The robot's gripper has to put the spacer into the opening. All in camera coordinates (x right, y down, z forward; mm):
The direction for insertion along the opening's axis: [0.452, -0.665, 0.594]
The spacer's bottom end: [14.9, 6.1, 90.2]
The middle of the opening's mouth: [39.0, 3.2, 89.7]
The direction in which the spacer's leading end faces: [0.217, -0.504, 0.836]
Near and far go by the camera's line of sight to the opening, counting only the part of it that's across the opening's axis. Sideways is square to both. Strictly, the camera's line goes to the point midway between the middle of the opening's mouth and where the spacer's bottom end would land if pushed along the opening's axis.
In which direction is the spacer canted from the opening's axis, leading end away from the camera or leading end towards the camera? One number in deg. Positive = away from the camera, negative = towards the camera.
+17
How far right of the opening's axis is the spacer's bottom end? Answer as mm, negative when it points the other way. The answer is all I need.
-20.6
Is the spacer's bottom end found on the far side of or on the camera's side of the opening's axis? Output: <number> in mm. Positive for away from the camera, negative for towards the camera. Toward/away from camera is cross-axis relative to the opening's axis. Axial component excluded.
+2.8
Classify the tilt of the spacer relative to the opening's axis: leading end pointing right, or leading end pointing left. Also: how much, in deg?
Left, 13°
